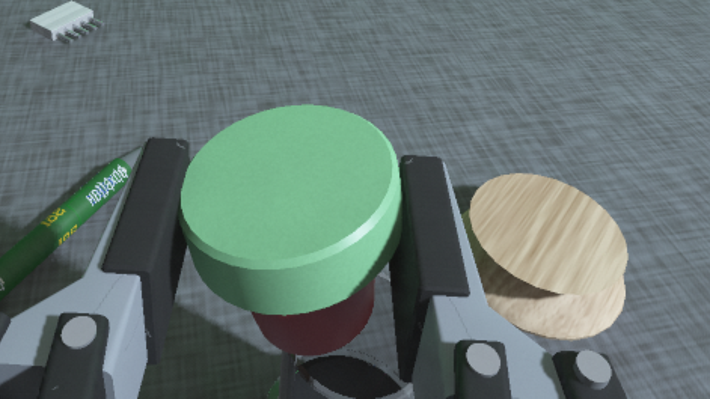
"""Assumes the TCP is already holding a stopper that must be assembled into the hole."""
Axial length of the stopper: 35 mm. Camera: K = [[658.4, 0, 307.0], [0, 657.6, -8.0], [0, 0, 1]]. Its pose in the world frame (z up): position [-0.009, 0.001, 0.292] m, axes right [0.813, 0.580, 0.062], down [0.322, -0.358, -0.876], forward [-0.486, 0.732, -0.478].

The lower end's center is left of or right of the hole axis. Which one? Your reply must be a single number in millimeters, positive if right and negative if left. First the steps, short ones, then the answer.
Lower end at [314, 298], hole at [358, 329]
Gap along the axis ≈ 11.1 mm
Pushed straight in, it lands at [310, 331]
Its miss has a component of 47.3 px left
Scale that way ≈ 4.6 px/mm
Offset = 47.3 / 4.6 = 10.3 mm
=> -10.3

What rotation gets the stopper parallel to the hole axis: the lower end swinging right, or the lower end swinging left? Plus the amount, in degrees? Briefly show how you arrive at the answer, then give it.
Lower end at [314, 298]
30 mm back along its center line: [290, 193]
If it were straight, that would be at [324, 193]
The difference has a component of 34.0 px left
At about 5.3 px/mm, that's 34.0 / 5.3 = 6.4 mm
Its rear end leans asin(6.4 / 30) = 12° that way, so its lower end points right
=> 12° left

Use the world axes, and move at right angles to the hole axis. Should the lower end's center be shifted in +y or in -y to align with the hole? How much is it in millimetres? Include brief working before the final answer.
Move right ≈ 10.3 mm, along [0.89, 0.45, 0.00]
Move away from the camera ≈ 2.6 mm, along [-0.45, 0.89, 0.00]
y: 10.3 × 0.45 + 2.6 × 0.89 = 6.9 mm
=> 6.9 mm +y

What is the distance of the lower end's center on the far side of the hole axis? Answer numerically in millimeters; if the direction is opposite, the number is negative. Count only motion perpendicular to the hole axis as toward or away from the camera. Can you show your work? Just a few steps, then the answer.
Lower end at [314, 298], hole at [358, 329]
Gap along the axis ≈ 11.1 mm
Pushed straight in, it lands at [310, 331]
Its miss has a component of 10.8 px toward the camera
Scale that way ≈ 4.2 px/mm
Offset = 10.8 / 4.2 = 2.6 mm
=> -2.6

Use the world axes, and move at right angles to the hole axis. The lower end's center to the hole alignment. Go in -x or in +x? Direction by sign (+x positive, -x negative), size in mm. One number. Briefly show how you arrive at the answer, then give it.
Move right ≈ 10.3 mm, along [0.89, 0.45, 0.00]
Move away from the camera ≈ 2.6 mm, along [-0.45, 0.89, 0.00]
x: 10.3 × 0.89 + 2.6 × -0.45 = 8.0 mm
=> 8.0

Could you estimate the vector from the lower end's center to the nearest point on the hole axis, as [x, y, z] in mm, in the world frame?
[8.0, 6.9, 0.0]

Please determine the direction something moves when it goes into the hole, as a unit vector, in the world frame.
[0.00, 0.00, -1.00]
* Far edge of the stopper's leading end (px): [322, 248]
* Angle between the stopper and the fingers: 90°
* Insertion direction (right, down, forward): [-0.06, 0.88, 0.48]
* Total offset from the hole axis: 10.6 mm
